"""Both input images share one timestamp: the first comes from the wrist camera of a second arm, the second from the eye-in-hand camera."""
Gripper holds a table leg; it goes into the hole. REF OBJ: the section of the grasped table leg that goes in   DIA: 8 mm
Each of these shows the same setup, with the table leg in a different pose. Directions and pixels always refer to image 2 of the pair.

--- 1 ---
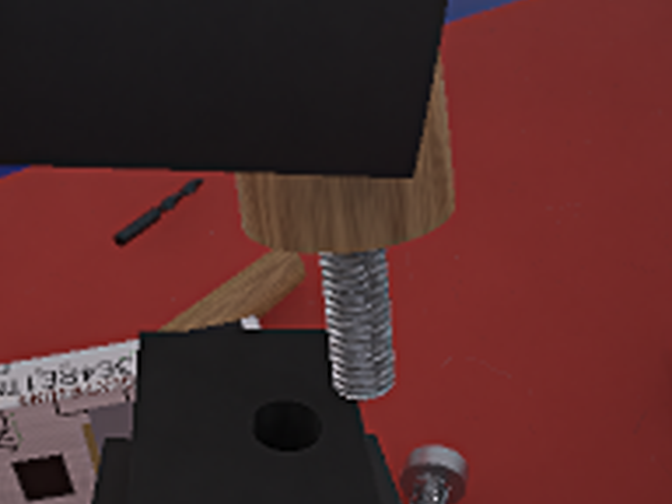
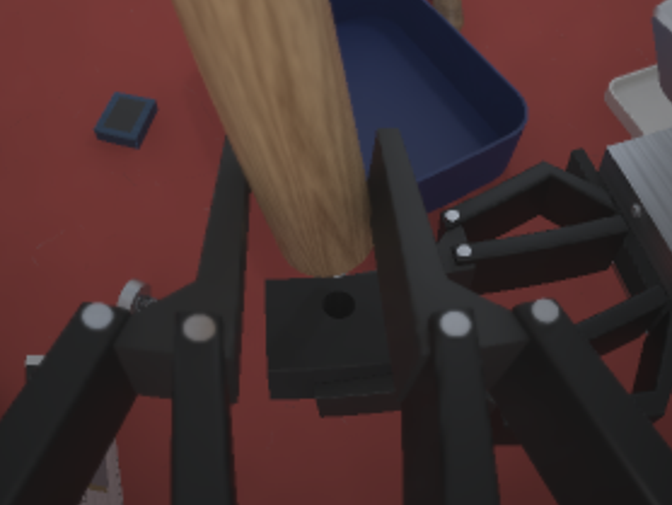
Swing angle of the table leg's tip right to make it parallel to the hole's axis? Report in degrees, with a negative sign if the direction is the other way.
-9

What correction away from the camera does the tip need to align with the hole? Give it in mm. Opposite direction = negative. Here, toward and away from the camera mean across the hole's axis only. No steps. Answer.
-9
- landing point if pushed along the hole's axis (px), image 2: x=336, y=278

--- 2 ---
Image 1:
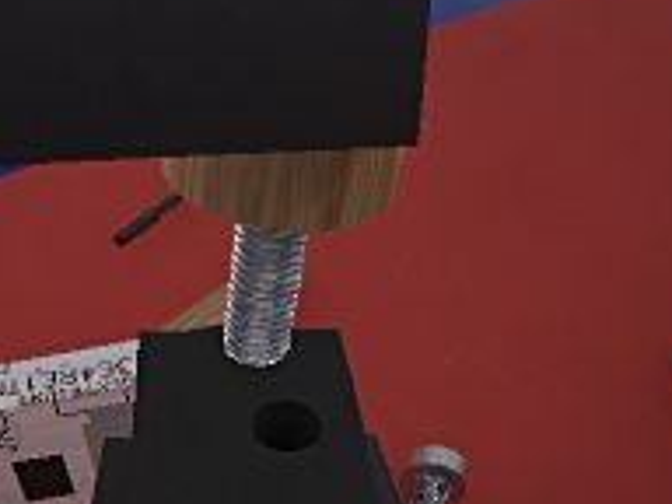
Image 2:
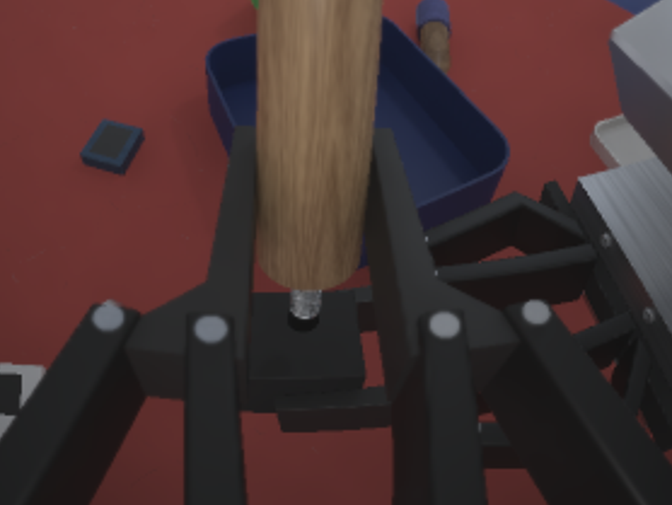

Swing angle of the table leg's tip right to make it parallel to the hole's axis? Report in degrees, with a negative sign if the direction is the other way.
-1

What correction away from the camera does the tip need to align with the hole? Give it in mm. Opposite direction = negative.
+5
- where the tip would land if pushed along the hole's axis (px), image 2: x=303, y=332
